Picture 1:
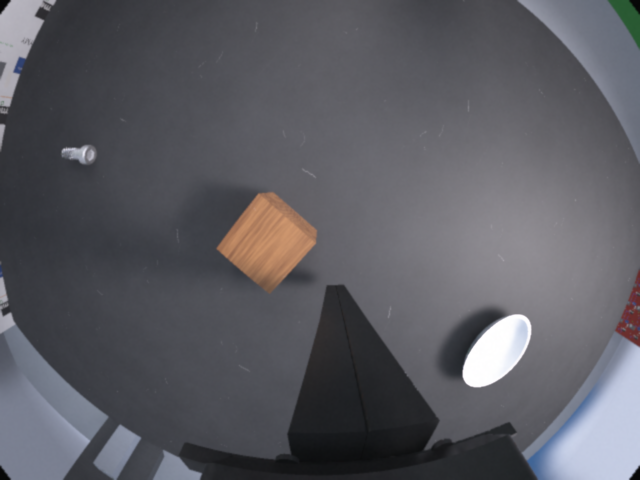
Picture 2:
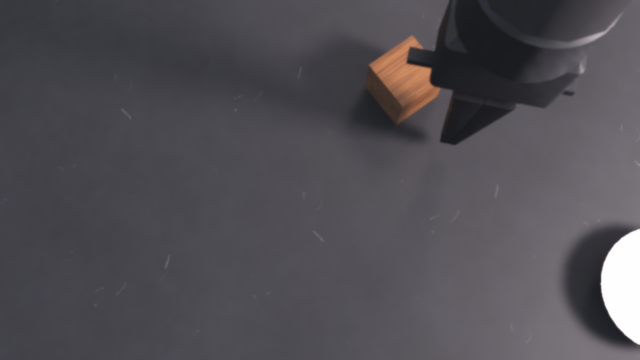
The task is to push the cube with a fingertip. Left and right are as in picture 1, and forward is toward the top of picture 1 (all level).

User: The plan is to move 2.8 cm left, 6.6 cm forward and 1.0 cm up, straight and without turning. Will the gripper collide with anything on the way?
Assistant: Yes

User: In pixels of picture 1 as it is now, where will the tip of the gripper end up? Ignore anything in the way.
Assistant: (290, 190)

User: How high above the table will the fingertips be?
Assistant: 2.4 cm
